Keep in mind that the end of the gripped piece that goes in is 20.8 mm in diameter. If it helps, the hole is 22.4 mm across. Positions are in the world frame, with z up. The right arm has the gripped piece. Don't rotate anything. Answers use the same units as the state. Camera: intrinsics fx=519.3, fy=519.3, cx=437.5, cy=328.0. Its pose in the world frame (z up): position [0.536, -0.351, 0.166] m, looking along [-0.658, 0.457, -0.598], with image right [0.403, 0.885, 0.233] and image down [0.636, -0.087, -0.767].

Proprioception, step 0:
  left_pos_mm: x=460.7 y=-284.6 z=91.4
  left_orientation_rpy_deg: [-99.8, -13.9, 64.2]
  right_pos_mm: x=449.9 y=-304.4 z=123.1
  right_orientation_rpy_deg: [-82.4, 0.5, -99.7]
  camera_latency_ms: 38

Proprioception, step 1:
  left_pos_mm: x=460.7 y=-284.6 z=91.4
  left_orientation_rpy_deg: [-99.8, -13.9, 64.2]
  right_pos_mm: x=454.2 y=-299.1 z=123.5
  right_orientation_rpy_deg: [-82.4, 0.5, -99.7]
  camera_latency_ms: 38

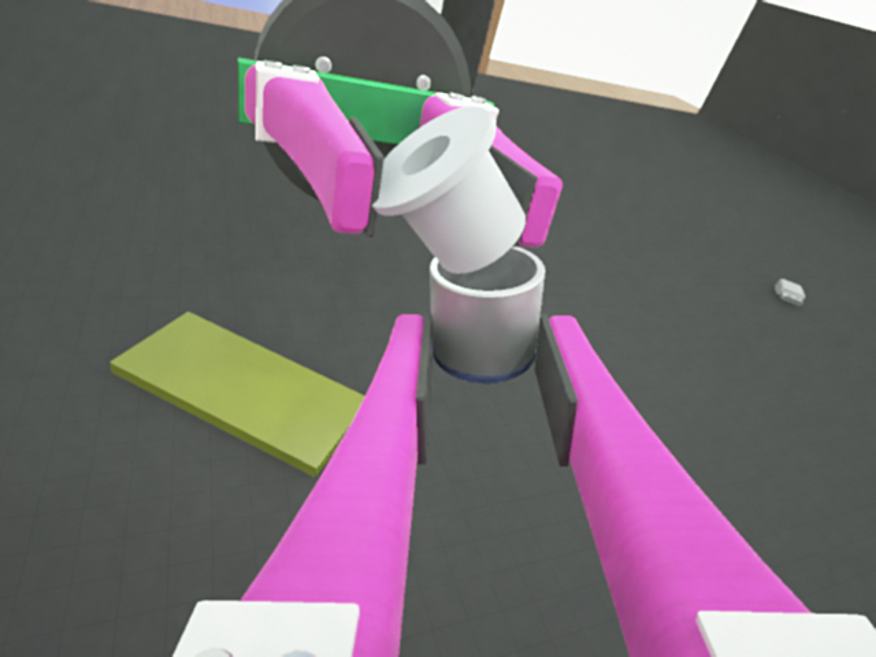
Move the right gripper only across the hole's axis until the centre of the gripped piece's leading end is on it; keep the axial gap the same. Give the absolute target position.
x=455.3 y=-298.1 z=123.9
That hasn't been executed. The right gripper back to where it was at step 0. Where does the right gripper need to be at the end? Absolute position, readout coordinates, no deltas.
x=449.9 y=-304.4 z=123.1
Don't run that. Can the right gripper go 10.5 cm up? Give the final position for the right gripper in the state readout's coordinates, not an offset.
x=454.2 y=-299.1 z=228.5
